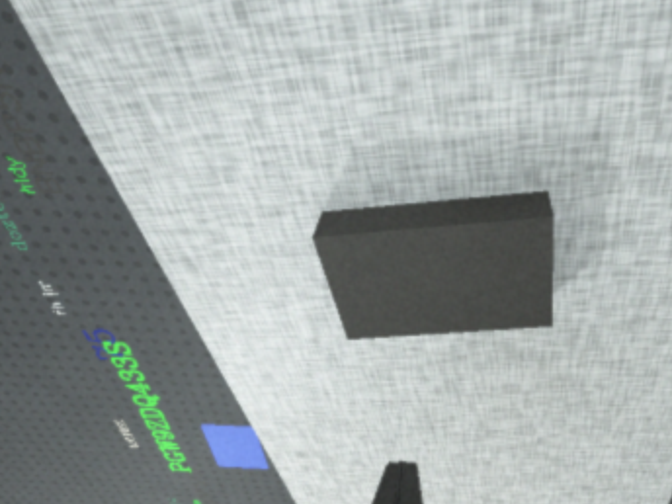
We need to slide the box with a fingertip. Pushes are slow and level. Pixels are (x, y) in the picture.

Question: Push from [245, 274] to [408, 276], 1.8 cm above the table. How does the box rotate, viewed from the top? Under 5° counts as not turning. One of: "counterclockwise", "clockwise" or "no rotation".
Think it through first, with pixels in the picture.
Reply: In the picture, it goes mostly right.
The center of mass is at [440, 270]. Projected to the push's height, it's at [440, 277].
The push's line passes through the center of mass.
Pushing right, through the center of mass, slides it with almost no turn.
Answer: no rotation
